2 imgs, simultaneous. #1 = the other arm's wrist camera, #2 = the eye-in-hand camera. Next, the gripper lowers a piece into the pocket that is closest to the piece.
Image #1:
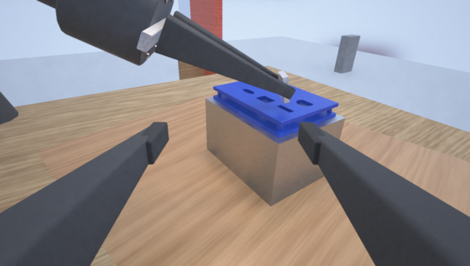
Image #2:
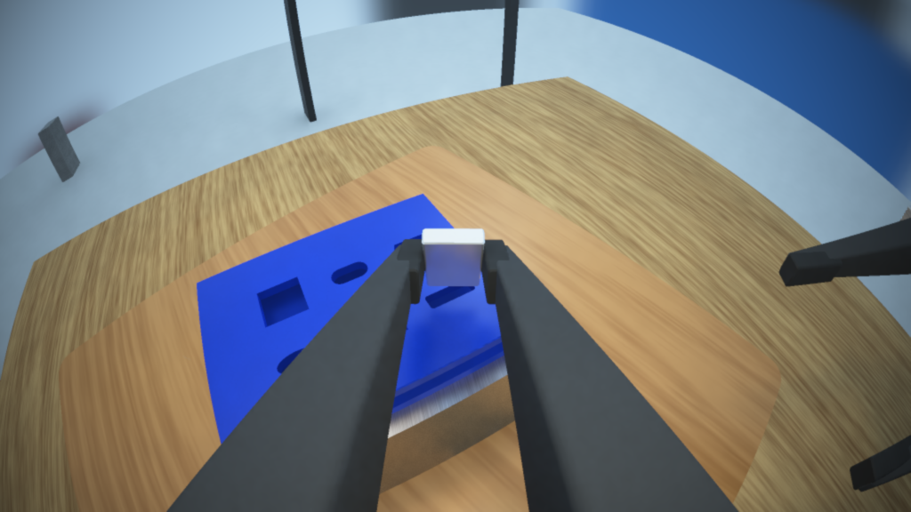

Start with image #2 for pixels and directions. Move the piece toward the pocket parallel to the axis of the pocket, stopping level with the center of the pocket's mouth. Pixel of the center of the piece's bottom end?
[453, 297]

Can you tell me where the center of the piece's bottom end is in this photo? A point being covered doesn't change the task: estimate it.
[453, 279]

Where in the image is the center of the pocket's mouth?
[450, 293]

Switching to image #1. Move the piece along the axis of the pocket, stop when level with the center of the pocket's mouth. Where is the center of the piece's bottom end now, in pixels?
[283, 109]

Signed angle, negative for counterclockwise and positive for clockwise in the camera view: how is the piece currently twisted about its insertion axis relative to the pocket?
31°

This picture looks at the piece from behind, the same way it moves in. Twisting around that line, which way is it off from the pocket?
Clockwise.

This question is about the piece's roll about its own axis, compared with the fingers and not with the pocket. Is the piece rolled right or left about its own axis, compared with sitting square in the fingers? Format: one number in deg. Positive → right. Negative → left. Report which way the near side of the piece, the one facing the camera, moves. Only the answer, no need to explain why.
0

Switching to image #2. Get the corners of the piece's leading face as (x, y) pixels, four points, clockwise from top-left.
[428, 273], [477, 273], [478, 285], [428, 285]

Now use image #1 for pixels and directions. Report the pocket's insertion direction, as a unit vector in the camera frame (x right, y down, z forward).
[-0.03, 0.87, 0.49]

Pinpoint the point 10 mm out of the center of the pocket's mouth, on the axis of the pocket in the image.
[286, 99]

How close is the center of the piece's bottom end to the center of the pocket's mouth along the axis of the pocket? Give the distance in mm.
10.2 mm

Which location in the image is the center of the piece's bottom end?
[284, 99]

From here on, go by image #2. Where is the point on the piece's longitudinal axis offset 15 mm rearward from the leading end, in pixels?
[453, 256]

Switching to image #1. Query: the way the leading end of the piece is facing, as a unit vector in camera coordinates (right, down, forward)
[0.16, 0.85, 0.50]

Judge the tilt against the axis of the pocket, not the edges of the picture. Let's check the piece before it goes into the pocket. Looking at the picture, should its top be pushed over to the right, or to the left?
Right

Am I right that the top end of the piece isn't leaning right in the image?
Yes

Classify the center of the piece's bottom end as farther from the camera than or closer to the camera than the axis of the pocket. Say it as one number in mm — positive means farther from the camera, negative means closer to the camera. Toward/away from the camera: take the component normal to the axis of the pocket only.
-1.6

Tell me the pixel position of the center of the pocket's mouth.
[285, 108]

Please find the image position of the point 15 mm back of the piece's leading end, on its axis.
[283, 85]

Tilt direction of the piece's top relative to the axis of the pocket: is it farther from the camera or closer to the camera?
closer

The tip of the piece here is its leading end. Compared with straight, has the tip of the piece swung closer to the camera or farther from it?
farther

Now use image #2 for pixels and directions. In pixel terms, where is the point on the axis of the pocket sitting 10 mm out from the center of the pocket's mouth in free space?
[450, 275]
